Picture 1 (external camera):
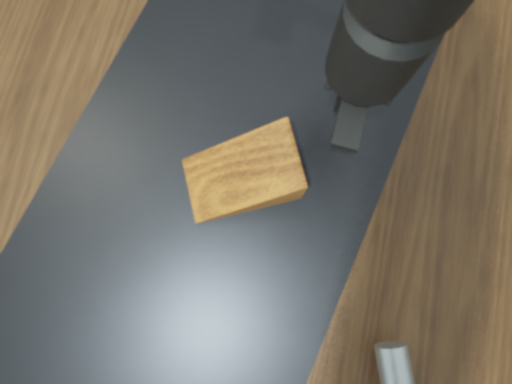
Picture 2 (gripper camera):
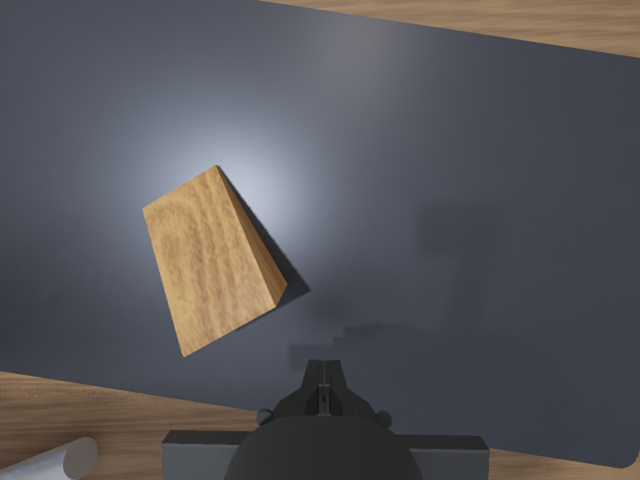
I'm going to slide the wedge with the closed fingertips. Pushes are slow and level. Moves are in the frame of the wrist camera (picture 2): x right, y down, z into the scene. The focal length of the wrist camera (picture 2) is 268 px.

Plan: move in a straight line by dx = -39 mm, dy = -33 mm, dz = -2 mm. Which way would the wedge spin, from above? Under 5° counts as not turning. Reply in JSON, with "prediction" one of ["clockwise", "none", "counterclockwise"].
{"prediction": "none"}

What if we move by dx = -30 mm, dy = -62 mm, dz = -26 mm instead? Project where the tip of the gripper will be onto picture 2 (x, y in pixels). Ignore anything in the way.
(246, 242)

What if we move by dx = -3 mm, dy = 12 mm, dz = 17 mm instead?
(318, 378)

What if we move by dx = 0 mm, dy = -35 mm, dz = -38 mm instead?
(325, 323)

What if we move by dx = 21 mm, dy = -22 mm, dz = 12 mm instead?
(364, 319)

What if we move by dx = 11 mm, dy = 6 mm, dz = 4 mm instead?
(346, 380)

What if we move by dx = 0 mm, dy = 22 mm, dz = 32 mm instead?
(322, 382)

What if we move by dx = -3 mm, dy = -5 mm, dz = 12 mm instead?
(318, 350)
